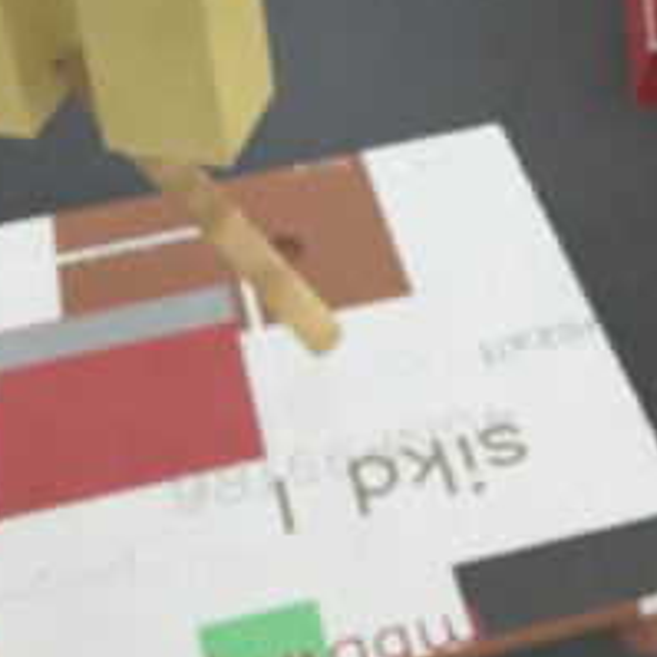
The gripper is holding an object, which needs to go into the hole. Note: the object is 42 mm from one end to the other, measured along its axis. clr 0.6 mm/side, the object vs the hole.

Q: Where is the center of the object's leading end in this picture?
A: (330, 343)

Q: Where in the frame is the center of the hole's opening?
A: (279, 251)

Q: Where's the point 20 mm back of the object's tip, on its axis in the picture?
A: (208, 209)

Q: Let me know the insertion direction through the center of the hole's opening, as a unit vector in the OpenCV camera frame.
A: [0.07, 0.80, 0.59]

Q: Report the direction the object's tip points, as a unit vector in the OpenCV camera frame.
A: [0.60, 0.73, 0.32]

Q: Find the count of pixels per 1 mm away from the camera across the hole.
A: 5.8

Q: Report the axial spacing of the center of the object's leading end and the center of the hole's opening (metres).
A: 0.0047

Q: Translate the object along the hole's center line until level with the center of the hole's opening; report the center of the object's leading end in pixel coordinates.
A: (333, 374)

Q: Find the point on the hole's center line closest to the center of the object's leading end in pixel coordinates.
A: (275, 221)

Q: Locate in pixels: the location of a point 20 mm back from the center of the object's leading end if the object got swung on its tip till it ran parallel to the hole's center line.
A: (312, 198)

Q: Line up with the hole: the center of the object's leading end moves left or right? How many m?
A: 0.0042 m left

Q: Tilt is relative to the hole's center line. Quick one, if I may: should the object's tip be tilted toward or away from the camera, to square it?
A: Away

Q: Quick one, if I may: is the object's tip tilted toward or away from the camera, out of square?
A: Toward

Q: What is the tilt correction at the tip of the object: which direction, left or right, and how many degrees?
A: Left, 31°

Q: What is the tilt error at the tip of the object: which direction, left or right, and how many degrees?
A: Right, 31°

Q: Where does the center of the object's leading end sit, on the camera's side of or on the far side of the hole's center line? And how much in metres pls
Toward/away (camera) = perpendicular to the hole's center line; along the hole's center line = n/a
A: 0.0205 m to the camera's side

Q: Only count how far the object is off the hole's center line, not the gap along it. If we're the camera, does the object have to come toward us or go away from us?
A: away from us

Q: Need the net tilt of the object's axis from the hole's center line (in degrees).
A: 35
